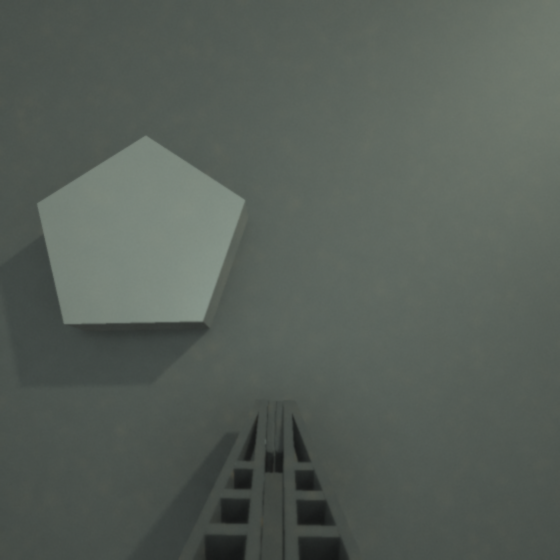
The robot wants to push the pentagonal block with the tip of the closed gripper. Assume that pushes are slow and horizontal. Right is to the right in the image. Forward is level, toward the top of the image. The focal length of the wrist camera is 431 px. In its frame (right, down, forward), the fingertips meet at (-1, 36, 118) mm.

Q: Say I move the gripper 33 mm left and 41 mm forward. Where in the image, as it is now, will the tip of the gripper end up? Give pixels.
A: (165, 267)

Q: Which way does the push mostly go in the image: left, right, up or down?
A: up

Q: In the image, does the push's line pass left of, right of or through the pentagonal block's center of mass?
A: Through it

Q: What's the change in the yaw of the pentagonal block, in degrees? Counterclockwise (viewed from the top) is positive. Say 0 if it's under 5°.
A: 0
